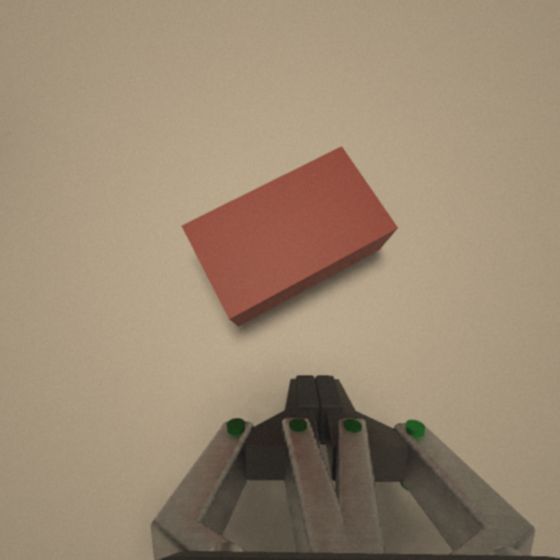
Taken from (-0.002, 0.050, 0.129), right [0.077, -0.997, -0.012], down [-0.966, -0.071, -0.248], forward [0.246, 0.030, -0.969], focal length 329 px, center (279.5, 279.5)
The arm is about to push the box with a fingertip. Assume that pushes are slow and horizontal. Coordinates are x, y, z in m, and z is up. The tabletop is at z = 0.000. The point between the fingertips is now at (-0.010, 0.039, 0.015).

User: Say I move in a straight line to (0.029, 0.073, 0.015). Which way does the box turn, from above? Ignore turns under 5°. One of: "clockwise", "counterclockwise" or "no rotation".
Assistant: clockwise
